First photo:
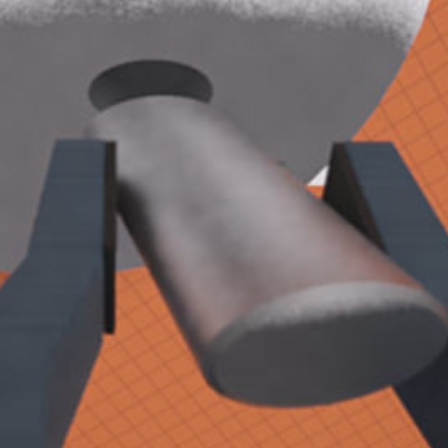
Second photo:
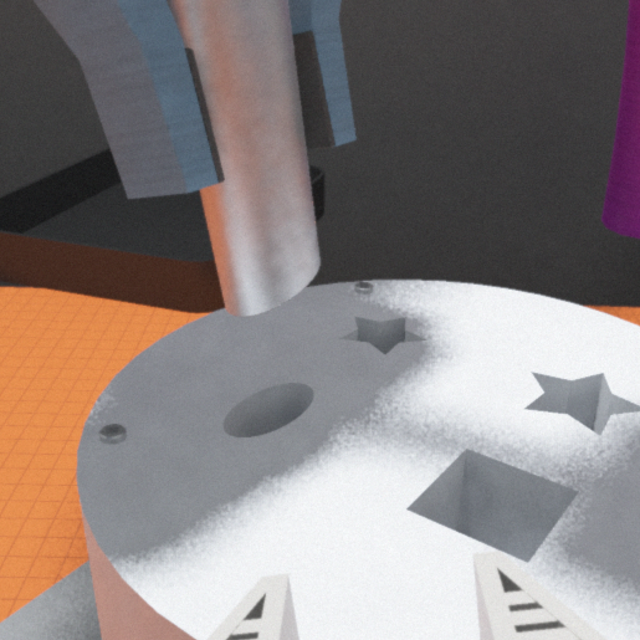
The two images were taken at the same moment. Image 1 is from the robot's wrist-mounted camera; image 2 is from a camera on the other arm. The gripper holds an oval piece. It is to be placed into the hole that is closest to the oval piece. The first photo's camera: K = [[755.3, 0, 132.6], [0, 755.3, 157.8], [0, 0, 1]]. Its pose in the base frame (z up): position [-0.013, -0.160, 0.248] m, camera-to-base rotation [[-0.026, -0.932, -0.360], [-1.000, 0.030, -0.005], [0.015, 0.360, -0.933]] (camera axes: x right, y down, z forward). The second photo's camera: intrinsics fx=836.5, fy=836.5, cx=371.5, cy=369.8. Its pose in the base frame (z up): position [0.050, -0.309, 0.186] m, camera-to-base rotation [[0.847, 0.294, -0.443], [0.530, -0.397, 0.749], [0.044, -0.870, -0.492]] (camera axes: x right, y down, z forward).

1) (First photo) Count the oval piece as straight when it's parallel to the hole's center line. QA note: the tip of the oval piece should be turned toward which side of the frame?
Right
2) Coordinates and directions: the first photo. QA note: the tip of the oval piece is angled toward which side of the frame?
Left
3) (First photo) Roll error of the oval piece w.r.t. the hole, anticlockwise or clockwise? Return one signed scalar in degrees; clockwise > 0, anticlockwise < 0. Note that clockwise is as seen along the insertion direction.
1
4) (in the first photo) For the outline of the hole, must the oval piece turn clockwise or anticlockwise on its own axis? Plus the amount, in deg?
1° anticlockwise
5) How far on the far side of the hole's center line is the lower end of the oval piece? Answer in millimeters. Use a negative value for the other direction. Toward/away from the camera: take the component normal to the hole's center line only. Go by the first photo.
-1.8
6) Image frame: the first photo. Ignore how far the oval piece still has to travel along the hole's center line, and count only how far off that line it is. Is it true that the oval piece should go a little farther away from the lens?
Yes
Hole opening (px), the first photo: [150, 92]
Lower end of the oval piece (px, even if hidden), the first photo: [154, 132]
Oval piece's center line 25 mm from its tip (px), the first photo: [191, 178]
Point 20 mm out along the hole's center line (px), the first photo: [154, 118]
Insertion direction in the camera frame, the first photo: [-0.02, -0.36, 0.93]
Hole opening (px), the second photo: [270, 408]
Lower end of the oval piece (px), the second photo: [274, 286]
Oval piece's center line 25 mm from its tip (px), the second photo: [258, 190]
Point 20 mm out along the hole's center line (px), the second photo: [268, 339]
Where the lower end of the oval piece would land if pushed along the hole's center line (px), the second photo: [276, 409]
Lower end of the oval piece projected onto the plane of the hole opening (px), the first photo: [148, 85]
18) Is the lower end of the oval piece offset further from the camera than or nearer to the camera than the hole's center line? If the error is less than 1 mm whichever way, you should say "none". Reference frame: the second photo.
none
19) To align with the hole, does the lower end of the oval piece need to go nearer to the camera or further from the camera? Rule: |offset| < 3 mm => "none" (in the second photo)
none
